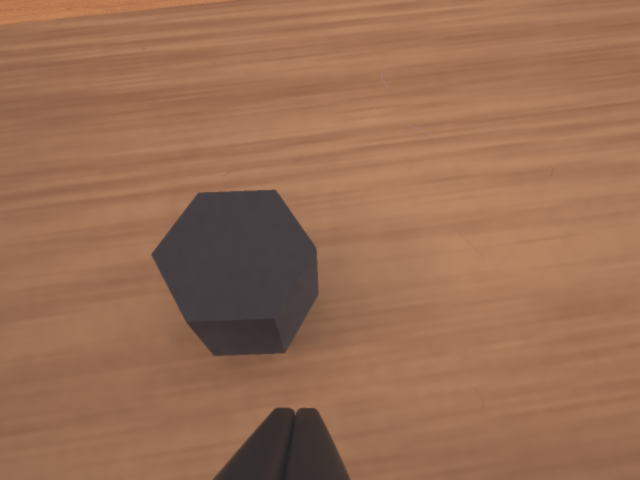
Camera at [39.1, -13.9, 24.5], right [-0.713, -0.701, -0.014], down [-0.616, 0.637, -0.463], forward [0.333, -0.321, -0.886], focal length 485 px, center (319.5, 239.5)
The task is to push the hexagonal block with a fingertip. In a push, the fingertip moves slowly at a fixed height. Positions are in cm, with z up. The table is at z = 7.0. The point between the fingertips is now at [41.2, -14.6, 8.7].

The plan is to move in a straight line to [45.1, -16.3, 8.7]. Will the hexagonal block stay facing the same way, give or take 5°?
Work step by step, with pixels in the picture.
The push goes from [295, 420] to [251, 300].
In the picture, it goes mostly up.
The center of mass is at [243, 276].
The push's line passes through the center of mass.
Pushing up, through the center of mass, slides it with almost no turn.
Answer: Yes
